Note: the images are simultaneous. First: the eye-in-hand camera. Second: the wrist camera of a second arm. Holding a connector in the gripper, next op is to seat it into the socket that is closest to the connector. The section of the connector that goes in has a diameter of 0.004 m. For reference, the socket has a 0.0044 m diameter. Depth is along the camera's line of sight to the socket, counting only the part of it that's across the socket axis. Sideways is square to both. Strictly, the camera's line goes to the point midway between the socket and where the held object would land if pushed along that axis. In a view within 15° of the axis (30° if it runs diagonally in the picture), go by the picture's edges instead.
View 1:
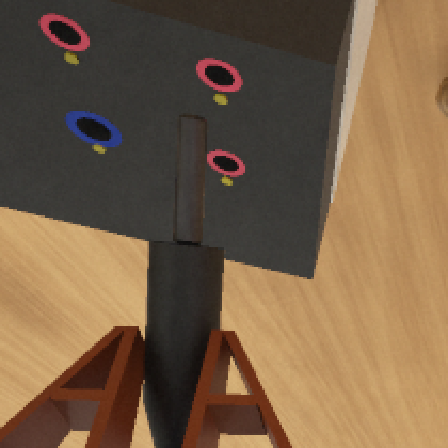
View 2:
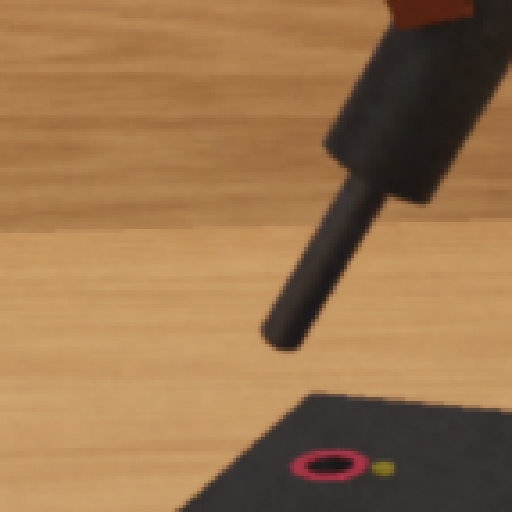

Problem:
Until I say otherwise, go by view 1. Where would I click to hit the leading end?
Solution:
(193, 116)
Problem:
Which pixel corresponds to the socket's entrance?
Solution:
(219, 75)
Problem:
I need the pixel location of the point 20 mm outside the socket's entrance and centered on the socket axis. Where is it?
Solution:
(186, 185)
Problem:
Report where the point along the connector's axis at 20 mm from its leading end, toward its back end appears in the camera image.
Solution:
(186, 258)
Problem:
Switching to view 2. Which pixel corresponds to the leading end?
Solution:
(276, 343)
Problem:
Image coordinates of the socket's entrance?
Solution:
(329, 465)
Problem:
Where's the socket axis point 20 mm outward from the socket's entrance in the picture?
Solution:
(319, 247)
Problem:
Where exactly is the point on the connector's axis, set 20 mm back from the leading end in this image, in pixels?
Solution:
(388, 151)
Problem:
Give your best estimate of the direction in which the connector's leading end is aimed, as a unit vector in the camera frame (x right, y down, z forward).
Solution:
[-0.49, 0.83, 0.27]
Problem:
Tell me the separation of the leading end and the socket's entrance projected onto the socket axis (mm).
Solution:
11.3
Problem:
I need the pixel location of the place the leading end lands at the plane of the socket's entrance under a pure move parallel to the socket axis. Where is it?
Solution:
(283, 464)
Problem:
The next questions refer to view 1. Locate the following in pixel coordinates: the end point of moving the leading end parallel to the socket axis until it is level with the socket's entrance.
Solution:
(212, 54)
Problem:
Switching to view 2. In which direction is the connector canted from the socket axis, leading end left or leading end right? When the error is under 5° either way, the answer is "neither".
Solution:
Left
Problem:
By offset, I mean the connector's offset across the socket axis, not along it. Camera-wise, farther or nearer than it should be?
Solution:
Farther
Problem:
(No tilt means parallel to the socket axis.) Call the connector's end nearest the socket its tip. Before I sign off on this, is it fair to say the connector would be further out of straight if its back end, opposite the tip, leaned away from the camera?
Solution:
No
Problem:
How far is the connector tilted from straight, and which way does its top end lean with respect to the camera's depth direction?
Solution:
6.5 degrees, top end toward the camera
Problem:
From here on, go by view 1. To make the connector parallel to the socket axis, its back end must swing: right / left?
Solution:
Left
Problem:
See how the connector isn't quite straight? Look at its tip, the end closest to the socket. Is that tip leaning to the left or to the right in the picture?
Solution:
Left
